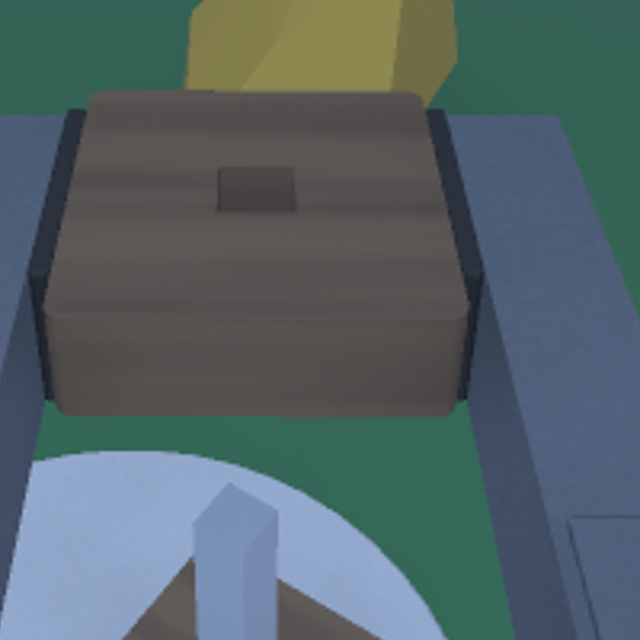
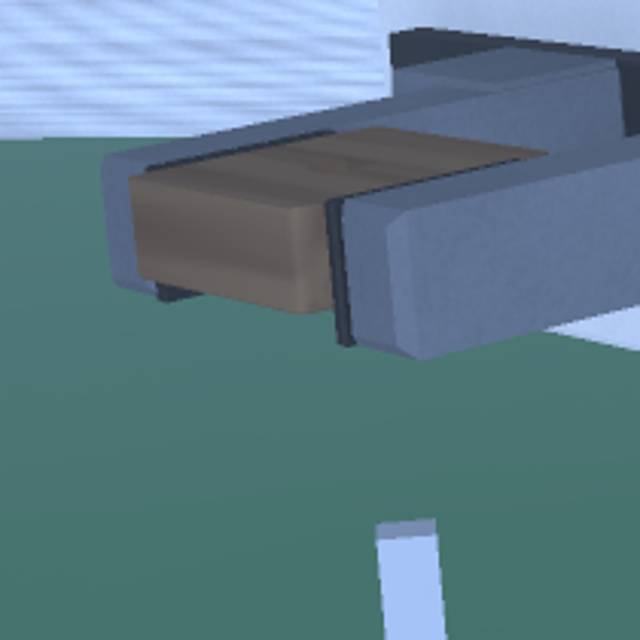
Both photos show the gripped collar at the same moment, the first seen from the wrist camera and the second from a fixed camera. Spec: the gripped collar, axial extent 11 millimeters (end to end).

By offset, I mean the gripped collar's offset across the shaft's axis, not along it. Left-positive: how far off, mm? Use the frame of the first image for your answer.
-2.1 mm
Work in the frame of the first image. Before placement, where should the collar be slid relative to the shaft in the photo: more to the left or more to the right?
It should be slid more to the left.
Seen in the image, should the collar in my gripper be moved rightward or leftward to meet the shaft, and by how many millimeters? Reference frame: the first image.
Leftward, 2.1 mm
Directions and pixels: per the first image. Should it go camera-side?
Yes.
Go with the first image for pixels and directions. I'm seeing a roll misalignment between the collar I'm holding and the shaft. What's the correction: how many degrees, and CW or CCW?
34° CW
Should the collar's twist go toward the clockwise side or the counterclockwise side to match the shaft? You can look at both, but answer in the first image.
clockwise
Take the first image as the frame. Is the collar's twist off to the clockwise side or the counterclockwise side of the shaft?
counterclockwise
